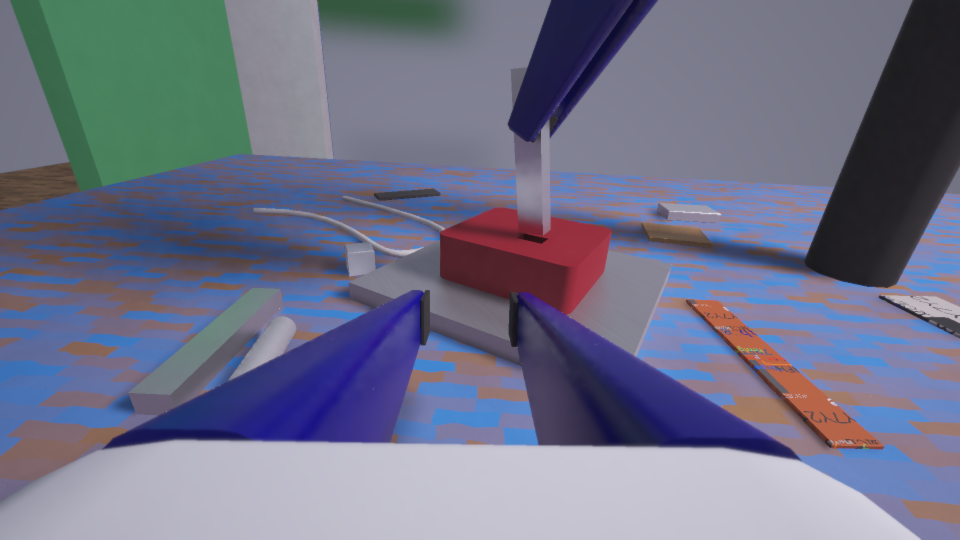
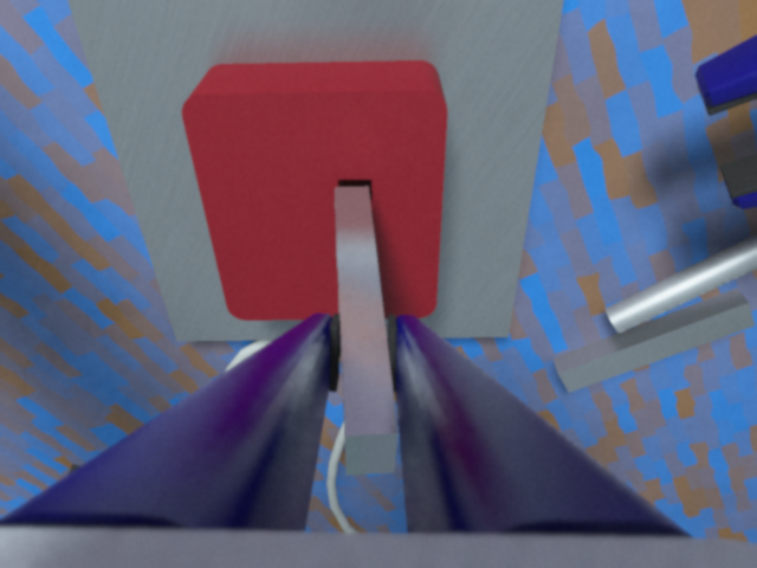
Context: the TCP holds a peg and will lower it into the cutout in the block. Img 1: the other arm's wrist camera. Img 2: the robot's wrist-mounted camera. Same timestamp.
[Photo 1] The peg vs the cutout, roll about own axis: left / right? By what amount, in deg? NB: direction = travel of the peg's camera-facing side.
Left, 2.5°
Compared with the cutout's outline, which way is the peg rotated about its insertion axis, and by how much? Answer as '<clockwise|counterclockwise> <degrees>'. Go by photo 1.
clockwise 2.5
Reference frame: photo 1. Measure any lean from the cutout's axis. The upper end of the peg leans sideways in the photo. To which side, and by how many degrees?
Left, 7.2°
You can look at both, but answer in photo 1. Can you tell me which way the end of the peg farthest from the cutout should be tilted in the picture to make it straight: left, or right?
Right
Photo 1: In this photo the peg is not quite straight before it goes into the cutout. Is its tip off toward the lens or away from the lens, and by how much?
Away from the lens, 2.0°
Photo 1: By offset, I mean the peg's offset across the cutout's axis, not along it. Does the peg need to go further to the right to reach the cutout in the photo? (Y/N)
N
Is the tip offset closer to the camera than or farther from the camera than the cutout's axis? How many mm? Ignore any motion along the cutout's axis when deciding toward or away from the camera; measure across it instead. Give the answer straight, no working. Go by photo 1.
Farther, 1 mm
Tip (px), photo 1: x=534, y=230
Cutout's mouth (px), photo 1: x=532, y=238
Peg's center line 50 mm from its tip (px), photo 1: x=532, y=156
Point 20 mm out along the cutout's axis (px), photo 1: x=535, y=210
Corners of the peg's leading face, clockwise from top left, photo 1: x=518, y=232, x=526, y=226, x=550, y=229, x=542, y=235
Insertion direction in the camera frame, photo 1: [-0.04, 0.91, 0.41]
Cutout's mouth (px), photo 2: x=355, y=201
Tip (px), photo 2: x=351, y=207
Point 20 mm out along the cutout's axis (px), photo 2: x=354, y=230
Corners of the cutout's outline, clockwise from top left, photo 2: x=337, y=179, x=371, y=179, x=373, y=222, x=340, y=223
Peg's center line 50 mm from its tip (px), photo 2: x=359, y=305
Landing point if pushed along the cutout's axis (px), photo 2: x=352, y=201
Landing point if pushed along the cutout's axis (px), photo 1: x=533, y=237
